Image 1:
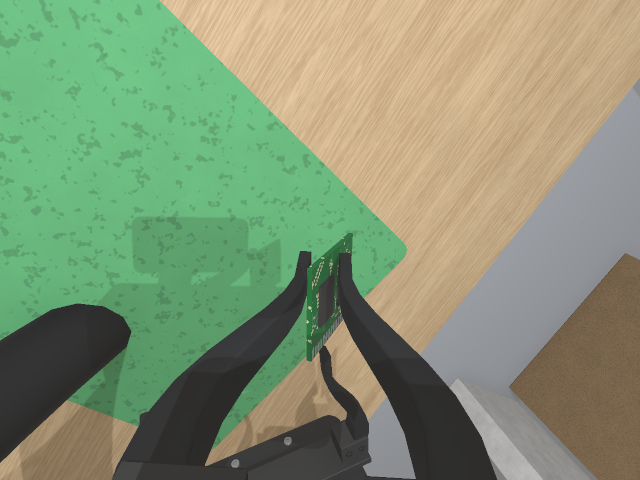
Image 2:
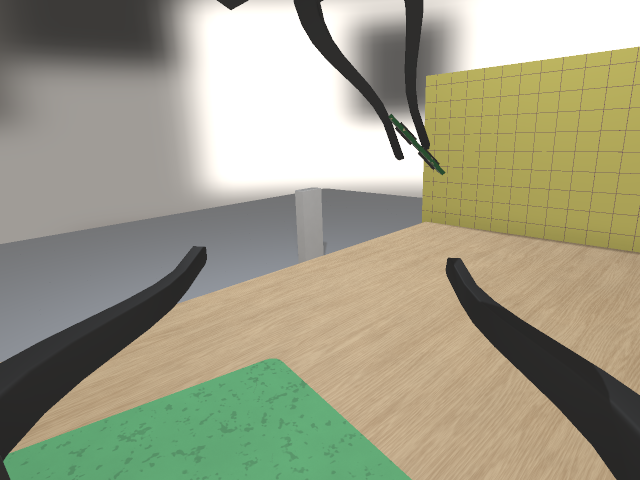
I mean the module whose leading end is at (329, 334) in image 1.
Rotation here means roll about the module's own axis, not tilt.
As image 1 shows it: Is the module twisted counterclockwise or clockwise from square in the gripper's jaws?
Clockwise
